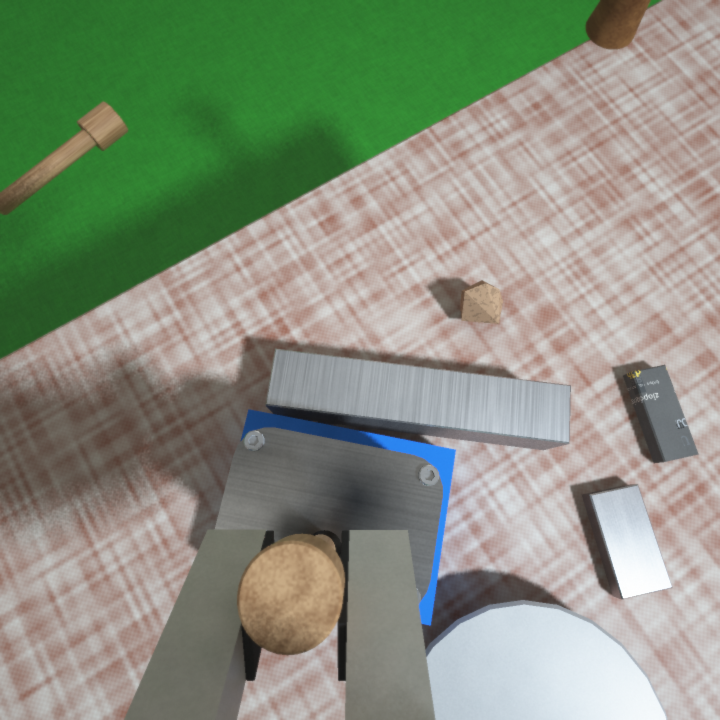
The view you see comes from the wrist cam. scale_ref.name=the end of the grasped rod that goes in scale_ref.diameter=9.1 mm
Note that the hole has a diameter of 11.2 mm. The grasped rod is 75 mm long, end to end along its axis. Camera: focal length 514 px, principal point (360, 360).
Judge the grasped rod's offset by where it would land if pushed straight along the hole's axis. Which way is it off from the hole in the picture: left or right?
Left
